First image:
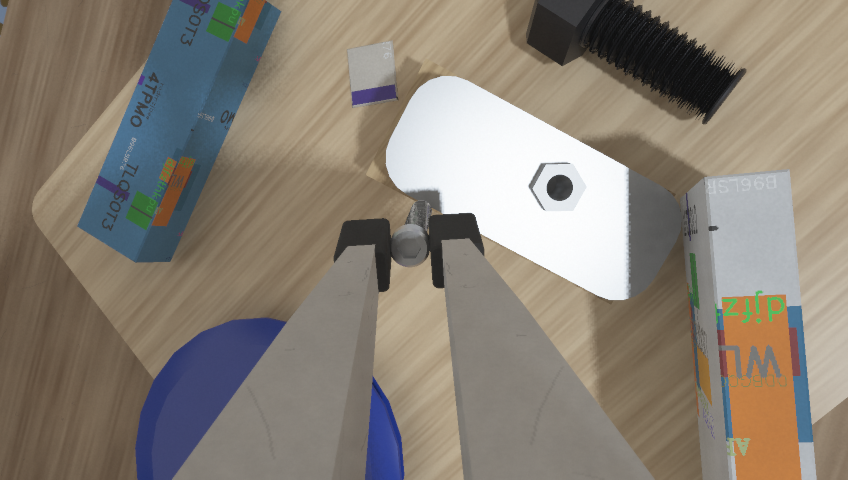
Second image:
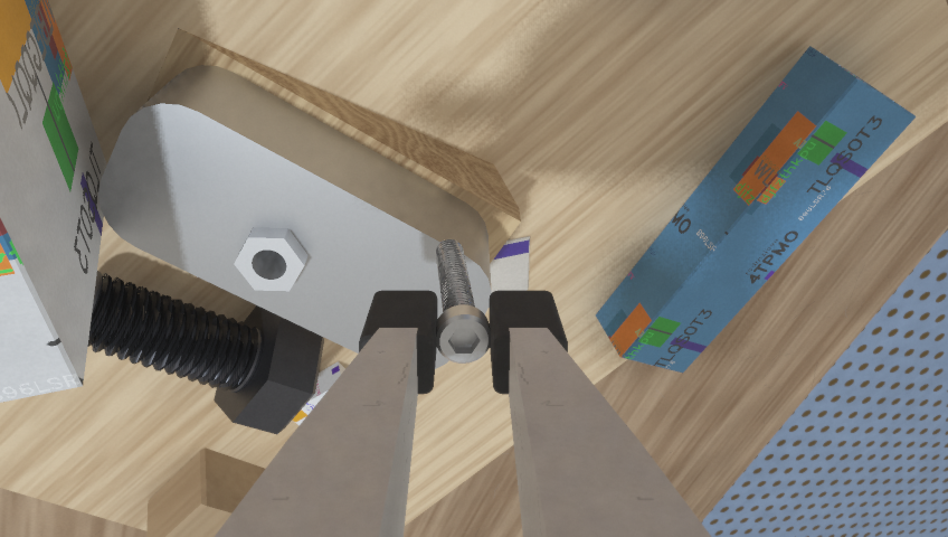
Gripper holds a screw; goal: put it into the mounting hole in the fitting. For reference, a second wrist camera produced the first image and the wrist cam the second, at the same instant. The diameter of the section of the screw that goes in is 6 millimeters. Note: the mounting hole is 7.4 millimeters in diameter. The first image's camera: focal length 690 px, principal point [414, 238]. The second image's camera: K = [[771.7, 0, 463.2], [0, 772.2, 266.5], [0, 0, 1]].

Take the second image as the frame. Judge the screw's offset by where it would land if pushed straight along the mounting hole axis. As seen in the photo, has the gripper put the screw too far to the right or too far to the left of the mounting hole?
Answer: It has put it too far to the right.
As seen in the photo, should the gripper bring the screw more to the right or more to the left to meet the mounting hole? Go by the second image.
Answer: It should bring it more to the left.
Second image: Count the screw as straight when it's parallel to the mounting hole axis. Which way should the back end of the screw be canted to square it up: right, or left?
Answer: It should be canted left.
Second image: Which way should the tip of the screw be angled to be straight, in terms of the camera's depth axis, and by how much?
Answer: Toward the camera, 8°
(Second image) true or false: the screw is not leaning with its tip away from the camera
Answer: false
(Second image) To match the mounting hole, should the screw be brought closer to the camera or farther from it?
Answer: Farther
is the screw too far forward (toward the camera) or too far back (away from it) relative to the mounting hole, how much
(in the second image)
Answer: too far forward, 13.8 mm
